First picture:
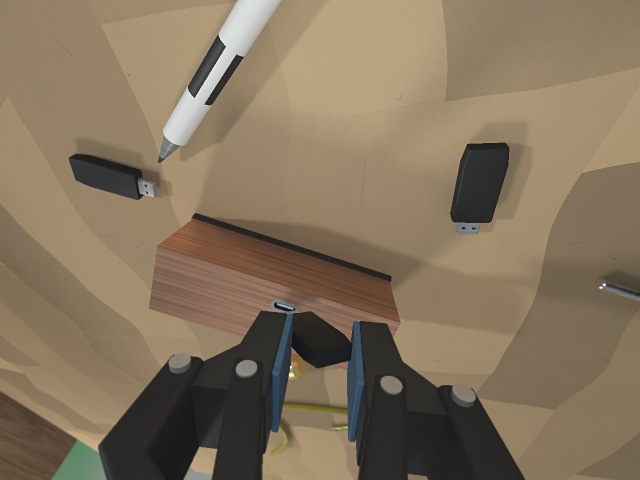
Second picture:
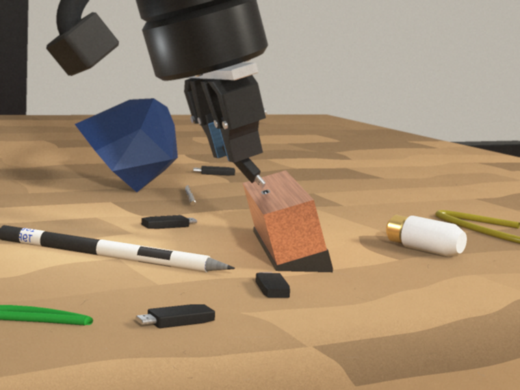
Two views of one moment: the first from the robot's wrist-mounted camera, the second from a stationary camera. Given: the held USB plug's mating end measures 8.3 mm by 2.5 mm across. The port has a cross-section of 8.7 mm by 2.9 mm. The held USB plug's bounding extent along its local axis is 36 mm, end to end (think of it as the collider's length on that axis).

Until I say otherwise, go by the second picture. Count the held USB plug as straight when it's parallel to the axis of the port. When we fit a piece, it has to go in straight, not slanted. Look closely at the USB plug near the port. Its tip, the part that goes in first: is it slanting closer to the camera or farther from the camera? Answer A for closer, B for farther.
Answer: A
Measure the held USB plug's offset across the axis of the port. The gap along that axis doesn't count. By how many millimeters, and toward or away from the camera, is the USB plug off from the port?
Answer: 1.6 mm away from the camera.
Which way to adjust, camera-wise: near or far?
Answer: Near.
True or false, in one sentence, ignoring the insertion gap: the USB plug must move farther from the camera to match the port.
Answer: False, it must not move farther from the camera.
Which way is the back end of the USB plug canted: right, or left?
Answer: It's canted left.
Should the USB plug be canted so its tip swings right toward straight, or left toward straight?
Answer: Left
